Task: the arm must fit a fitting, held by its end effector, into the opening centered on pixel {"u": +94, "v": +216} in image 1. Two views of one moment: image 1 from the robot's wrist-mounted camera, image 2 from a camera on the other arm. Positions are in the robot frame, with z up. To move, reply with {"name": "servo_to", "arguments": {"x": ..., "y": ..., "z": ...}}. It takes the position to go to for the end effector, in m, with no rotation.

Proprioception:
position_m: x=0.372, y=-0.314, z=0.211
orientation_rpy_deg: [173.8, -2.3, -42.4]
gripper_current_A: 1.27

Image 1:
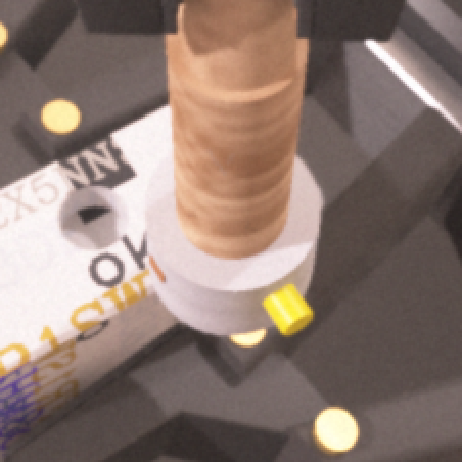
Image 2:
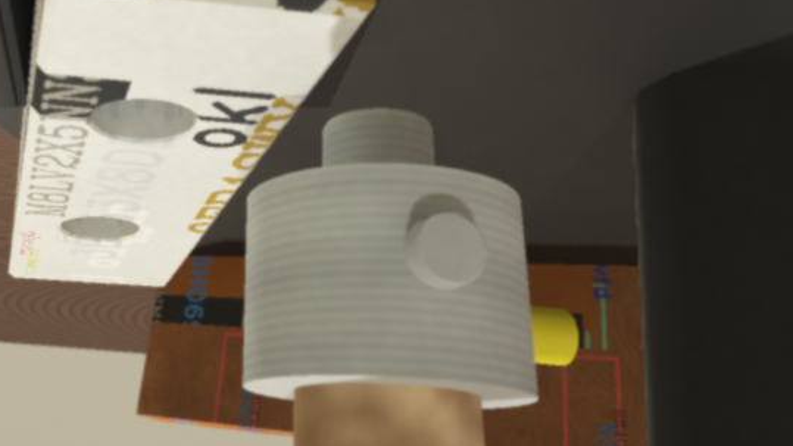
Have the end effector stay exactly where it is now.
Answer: {"name": "servo_to", "arguments": {"x": 0.372, "y": -0.314, "z": 0.211}}

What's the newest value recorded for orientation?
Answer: [173.8, -2.3, -42.4]
